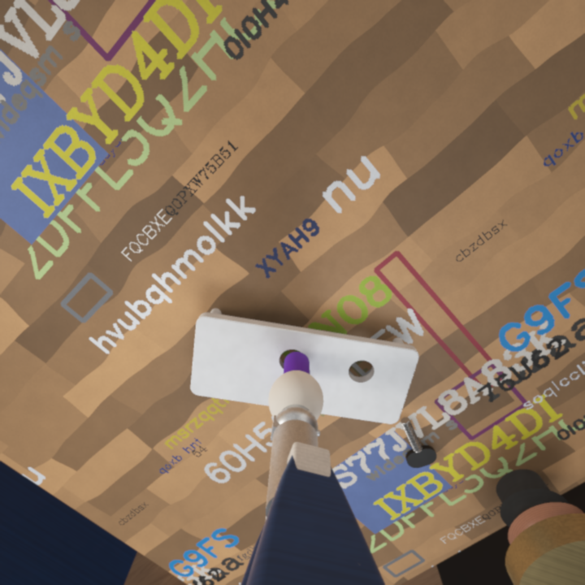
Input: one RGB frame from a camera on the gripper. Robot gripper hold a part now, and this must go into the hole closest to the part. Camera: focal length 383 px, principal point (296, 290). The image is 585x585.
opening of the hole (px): (292, 360)
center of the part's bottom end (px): (296, 362)
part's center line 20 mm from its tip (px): (296, 388)
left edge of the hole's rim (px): (279, 360)
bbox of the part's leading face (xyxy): [284, 351, 308, 372]
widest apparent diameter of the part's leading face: 24 px
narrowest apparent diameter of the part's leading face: 21 px
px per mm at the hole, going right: 2.2
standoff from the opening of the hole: 0.4 mm
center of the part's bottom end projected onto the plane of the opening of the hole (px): (296, 361)
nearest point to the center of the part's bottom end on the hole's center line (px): (292, 361)
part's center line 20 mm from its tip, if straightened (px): (296, 388)

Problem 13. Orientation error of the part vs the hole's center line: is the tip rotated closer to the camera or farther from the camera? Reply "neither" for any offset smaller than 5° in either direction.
neither
